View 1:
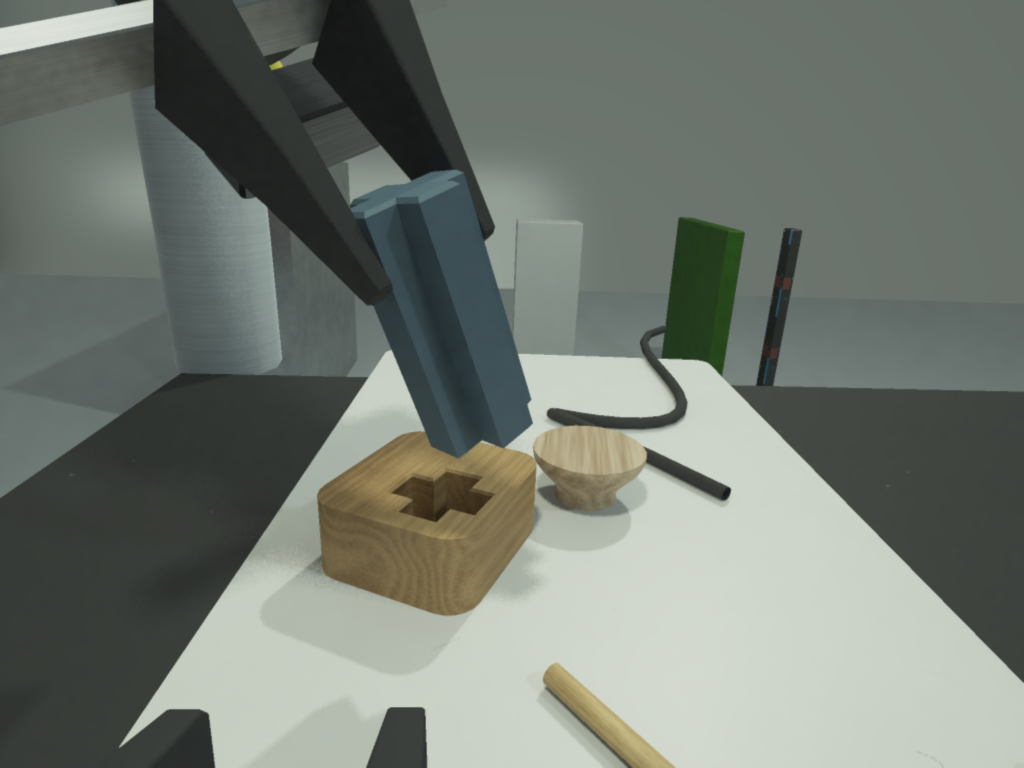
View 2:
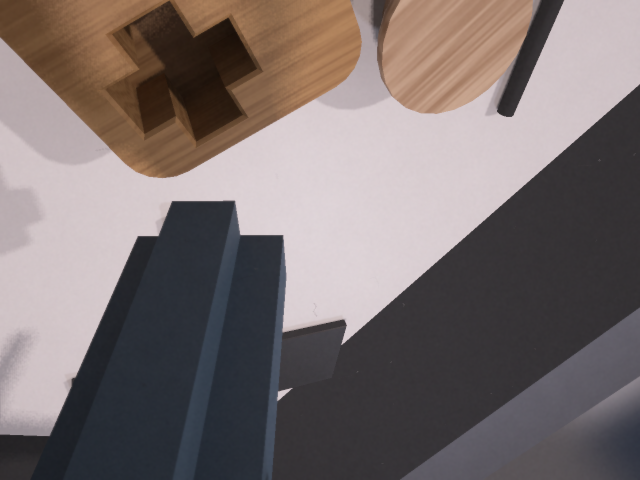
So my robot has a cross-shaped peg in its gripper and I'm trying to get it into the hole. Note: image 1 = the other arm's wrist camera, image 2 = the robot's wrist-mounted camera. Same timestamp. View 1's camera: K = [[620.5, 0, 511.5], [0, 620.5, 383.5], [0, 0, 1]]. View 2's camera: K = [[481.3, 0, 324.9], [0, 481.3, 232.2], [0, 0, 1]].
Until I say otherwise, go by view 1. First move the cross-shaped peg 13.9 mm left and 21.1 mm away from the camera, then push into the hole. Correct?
Not yet. Tilt the cross-shaped peg's back end 18.0° right and 9.1° away from the camera, pivoting on its tip. Turn it 22.7° counterclockwise, as seen from its back end. Then make that move, and push it straight in.

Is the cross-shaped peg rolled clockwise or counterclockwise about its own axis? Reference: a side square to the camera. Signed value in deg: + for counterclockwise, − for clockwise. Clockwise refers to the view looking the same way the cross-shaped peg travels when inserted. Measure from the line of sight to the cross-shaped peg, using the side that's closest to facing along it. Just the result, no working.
32.4

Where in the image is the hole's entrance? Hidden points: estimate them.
(441, 492)

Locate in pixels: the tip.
(483, 426)

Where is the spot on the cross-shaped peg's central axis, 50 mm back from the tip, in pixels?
(431, 278)

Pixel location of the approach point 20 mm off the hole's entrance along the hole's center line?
(441, 442)

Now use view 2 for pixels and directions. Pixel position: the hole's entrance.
(184, 80)

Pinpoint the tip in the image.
(215, 253)

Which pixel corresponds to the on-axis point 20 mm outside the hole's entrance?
(198, 122)

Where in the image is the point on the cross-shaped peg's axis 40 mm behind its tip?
(177, 414)

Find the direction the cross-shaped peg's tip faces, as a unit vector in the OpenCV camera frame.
[-0.01, -0.65, 0.76]

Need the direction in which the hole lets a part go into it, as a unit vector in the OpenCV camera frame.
[-0.34, -0.67, 0.66]

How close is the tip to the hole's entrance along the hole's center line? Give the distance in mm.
35.4 mm

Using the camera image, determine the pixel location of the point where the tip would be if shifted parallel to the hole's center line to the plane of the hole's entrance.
(191, 165)

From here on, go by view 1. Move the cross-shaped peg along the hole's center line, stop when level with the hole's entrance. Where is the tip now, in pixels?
(481, 524)
